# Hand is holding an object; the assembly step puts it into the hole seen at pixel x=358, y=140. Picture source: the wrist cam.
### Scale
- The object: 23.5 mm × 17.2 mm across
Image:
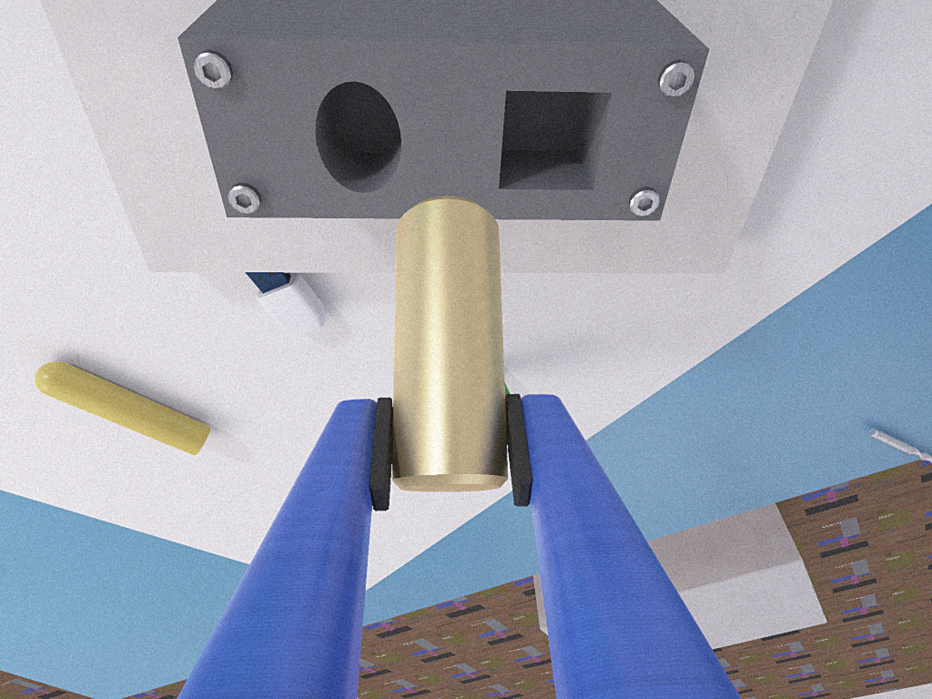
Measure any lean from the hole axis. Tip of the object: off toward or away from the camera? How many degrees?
Toward, 31°
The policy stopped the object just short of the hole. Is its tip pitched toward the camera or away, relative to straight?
Its tip is pitched toward the camera.
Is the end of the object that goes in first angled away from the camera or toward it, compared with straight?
toward
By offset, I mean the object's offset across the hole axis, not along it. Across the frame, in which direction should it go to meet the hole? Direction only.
left
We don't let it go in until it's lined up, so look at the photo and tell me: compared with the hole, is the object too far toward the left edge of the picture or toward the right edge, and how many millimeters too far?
Toward the right edge, 18.0 mm
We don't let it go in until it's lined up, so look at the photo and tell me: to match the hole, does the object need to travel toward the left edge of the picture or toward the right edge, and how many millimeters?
Toward the left edge, 18.0 mm
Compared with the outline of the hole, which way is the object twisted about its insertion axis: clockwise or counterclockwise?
It's twisted counterclockwise.
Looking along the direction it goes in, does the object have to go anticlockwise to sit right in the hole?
No
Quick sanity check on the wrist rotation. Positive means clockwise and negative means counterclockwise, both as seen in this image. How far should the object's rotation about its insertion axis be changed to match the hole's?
2°
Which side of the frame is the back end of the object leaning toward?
Right
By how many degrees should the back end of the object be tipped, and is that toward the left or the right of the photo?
4°, toward the left.
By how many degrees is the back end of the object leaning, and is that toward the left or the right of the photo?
4°, toward the right.
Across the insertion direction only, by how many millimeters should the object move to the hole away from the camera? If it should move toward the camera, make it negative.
+3.8 mm
